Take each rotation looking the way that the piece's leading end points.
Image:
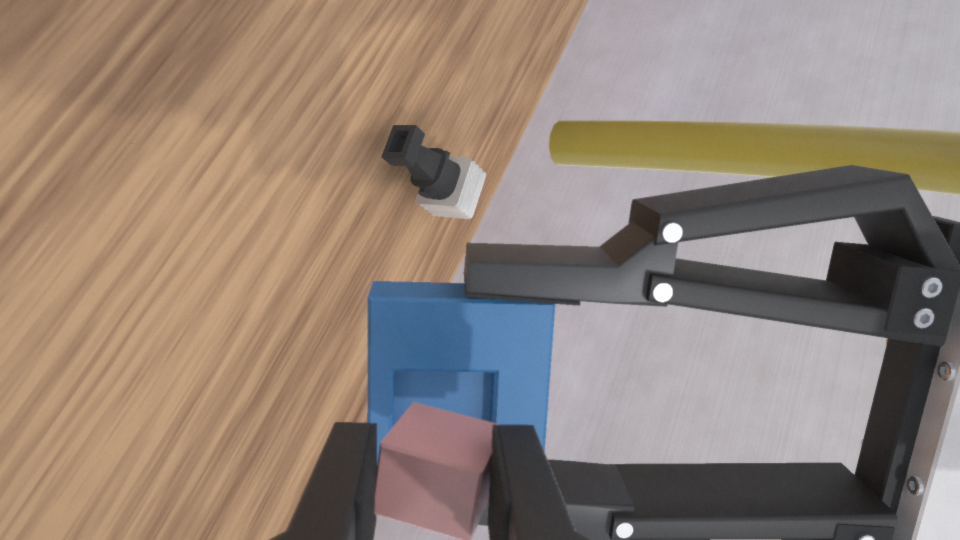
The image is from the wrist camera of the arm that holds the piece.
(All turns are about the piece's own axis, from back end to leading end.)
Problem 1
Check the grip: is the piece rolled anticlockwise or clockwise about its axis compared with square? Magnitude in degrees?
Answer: clockwise, 7°
